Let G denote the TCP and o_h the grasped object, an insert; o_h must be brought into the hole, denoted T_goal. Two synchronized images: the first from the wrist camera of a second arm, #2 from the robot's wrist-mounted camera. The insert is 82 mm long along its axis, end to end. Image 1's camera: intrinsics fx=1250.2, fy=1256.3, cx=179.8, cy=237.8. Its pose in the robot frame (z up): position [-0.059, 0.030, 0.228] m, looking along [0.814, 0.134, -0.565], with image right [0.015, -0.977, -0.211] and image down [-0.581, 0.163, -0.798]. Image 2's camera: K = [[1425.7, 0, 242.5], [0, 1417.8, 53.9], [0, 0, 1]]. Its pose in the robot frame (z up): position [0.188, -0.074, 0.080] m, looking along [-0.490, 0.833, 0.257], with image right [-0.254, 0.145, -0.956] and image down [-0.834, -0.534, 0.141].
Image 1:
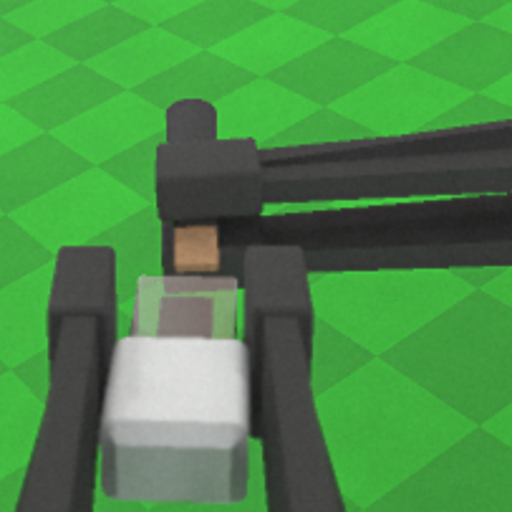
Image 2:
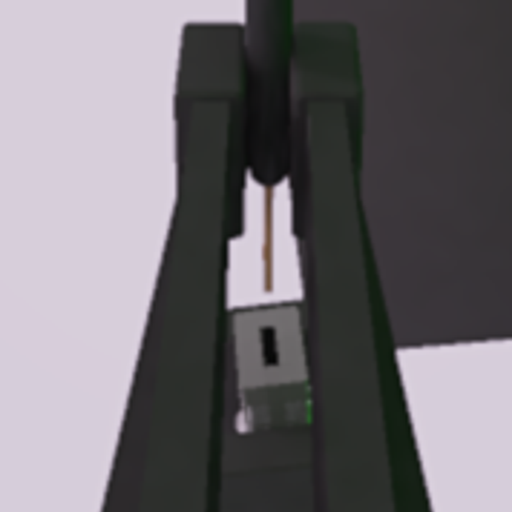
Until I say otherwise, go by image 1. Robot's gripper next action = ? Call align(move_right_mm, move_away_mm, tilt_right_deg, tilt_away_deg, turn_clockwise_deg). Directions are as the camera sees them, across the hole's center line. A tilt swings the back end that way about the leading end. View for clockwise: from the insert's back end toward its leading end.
align(-1.0, -0.8, 2, -6, -3)
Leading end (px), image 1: (197, 267)
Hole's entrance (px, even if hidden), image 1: (187, 303)
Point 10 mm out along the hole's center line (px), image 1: (190, 267)
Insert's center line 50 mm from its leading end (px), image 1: (192, 162)
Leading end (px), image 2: (267, 277)
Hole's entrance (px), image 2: (269, 345)
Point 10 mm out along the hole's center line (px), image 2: (261, 283)
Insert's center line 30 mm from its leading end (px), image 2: (268, 54)
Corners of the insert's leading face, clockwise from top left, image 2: (262, 261), (271, 261), (273, 293), (263, 293)
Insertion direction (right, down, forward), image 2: [0.11, 0.85, 0.52]
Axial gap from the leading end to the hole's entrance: 11.7 mm
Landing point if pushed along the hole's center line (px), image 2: (277, 350)
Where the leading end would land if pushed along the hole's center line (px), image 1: (194, 309)

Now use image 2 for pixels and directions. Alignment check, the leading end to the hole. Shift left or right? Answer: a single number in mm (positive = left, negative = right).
0.9
